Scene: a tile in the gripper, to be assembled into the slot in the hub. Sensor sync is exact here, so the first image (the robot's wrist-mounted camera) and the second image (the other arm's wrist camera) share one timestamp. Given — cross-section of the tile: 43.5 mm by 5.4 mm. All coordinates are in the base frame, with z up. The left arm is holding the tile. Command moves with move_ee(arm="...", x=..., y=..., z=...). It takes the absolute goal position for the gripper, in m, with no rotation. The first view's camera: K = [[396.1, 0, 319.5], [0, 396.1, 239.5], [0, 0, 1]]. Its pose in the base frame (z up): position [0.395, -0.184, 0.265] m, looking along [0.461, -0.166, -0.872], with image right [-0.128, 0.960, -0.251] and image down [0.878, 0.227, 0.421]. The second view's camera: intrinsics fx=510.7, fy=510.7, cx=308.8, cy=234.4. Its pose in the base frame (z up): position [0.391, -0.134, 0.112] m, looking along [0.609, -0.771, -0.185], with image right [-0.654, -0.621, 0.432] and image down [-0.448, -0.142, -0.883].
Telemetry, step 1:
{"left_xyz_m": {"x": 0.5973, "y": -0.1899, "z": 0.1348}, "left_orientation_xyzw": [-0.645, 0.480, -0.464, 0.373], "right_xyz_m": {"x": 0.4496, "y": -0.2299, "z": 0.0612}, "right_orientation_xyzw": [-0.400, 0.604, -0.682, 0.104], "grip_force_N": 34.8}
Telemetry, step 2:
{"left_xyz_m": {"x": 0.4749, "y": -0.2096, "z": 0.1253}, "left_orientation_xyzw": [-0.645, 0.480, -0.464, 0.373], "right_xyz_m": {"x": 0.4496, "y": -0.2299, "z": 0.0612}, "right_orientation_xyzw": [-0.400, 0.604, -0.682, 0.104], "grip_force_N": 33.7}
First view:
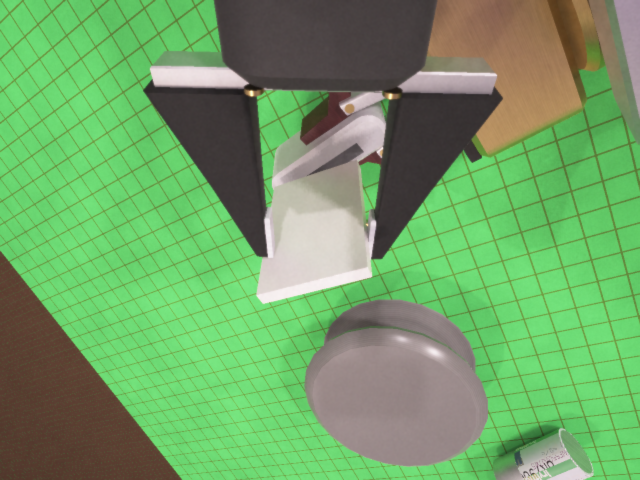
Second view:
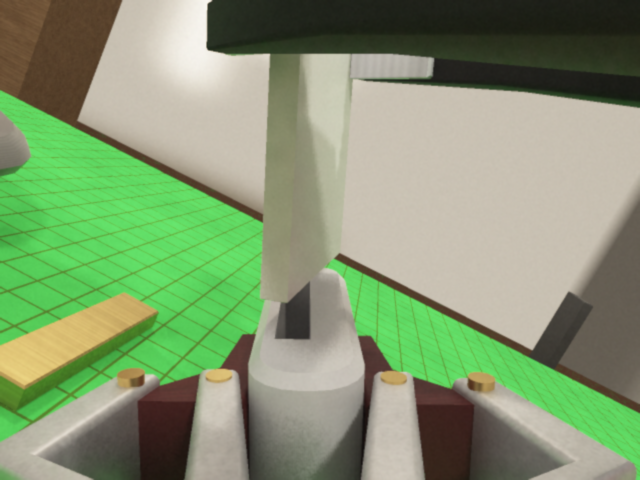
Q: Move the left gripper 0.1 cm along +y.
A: move_ee(arm="left", x=0.4749, y=-0.2086, z=0.1253)

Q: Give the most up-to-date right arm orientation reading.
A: [-0.400, 0.604, -0.682, 0.104]

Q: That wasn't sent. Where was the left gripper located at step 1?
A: {"x": 0.5973, "y": -0.1899, "z": 0.1348}

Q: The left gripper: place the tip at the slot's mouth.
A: move_ee(arm="left", x=0.4731, y=-0.2078, z=0.1193)
